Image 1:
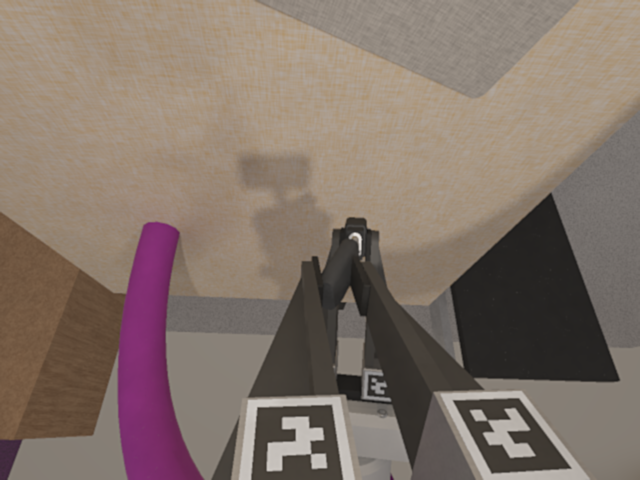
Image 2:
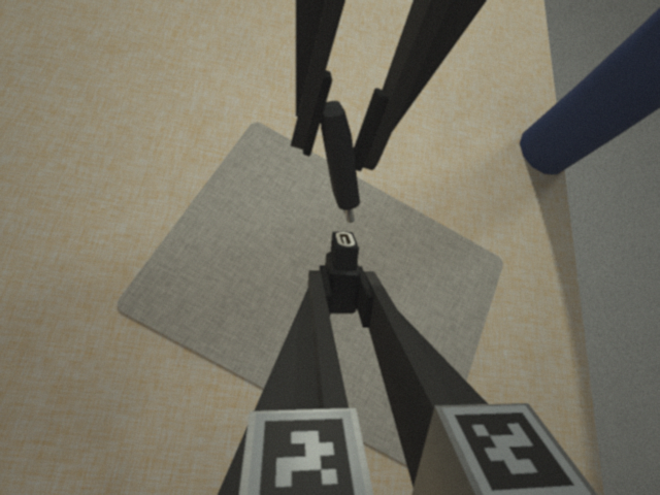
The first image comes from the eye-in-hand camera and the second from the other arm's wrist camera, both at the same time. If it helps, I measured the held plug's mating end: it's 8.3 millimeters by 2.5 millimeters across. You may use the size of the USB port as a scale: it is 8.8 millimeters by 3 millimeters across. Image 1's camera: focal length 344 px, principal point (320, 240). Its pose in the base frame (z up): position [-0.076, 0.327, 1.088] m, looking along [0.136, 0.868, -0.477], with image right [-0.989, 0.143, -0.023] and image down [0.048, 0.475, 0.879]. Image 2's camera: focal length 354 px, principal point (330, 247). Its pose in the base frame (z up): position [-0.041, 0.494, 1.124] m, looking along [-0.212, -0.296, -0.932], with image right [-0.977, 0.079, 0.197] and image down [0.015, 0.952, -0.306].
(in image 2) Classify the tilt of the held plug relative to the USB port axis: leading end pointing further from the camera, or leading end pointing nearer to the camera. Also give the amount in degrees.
18 deg further
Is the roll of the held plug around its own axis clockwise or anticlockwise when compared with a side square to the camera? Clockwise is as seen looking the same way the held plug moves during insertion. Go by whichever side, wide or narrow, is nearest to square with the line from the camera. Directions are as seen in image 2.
Anticlockwise
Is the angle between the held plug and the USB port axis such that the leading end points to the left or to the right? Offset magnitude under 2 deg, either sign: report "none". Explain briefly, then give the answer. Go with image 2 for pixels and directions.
Leading end at (348, 215)
30 mm back along its center line: (334, 124)
If it were straight, that would be at (359, 115)
The difference has a component of 22.7 px to the left
At about 3.66 px/mm, that's 22.7 / 3.66 = 6.2 mm
Its rear end leans asin(6.2 / 30) = 12° that way, so its leading end points to the right
Answer: Right
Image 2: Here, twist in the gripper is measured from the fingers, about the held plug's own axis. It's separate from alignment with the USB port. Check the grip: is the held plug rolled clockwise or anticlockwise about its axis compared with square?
Anticlockwise
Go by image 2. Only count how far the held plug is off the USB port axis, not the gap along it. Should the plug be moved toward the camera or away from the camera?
toward the camera
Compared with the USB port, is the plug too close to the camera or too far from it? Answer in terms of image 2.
Too far
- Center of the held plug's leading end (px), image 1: (356, 245)
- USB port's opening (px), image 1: (354, 245)
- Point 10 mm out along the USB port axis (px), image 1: (354, 252)
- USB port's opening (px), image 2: (345, 238)
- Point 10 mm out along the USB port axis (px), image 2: (348, 209)
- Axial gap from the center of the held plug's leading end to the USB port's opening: 7.1 mm
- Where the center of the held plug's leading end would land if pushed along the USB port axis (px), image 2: (346, 236)
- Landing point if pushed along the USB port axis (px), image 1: (356, 241)
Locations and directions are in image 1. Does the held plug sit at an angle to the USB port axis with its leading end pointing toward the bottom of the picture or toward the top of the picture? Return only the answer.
Up
